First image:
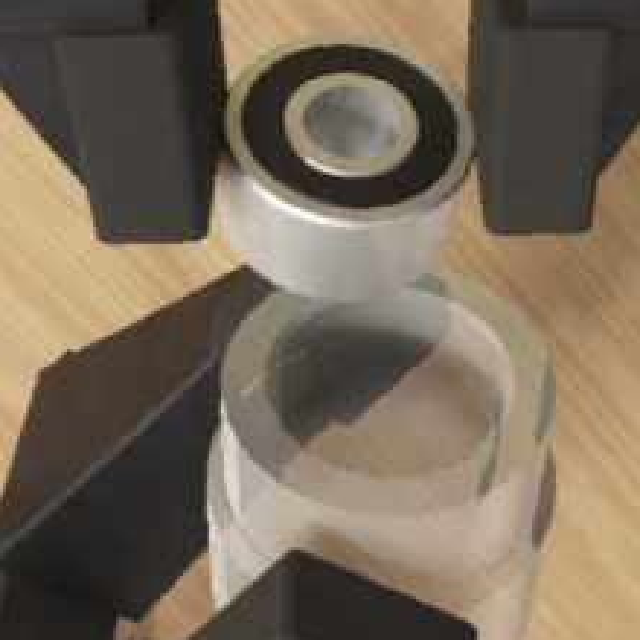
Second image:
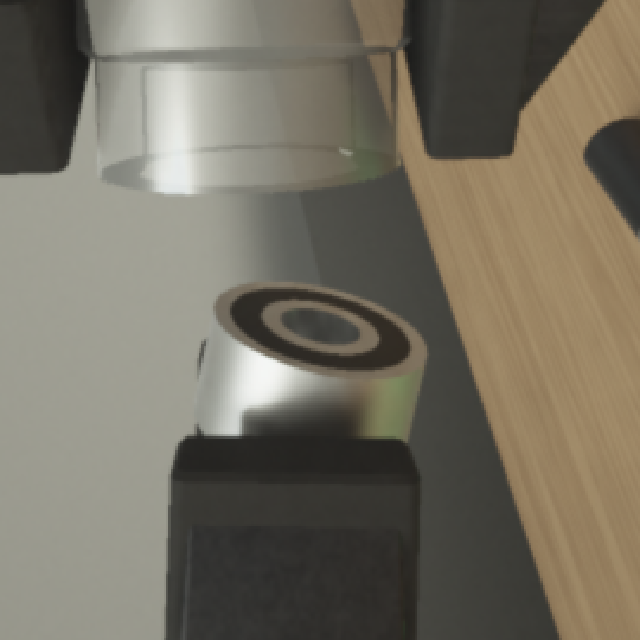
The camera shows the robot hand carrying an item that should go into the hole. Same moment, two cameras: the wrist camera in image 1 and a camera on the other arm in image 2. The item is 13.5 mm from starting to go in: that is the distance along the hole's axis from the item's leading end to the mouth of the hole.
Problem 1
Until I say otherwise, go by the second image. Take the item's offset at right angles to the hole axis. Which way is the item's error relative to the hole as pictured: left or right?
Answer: Right
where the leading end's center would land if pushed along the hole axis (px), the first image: (334, 321)
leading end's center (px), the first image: (338, 198)
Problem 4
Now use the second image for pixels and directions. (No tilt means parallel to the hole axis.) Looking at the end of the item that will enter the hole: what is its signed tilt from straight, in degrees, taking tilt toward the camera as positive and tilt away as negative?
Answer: 5°
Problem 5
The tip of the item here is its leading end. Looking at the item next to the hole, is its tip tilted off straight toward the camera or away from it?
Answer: Its tip is tilted off toward the camera.
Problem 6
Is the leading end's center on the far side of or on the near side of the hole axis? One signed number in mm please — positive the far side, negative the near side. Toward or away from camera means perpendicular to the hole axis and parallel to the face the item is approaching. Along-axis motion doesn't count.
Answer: -4.5
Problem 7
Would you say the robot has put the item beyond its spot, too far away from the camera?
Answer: No
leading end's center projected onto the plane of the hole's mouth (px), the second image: (316, 171)
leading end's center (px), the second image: (320, 325)
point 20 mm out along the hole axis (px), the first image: (403, 181)
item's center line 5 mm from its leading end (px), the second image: (308, 379)
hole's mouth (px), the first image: (389, 373)
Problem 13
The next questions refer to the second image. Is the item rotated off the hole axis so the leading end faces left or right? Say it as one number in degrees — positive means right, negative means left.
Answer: 13
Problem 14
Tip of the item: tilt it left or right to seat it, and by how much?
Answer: Left by 13°
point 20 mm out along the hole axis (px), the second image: (256, 381)
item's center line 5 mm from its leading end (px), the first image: (345, 158)
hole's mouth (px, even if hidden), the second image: (250, 165)
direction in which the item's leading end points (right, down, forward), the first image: [-0.16, 0.68, 0.71]
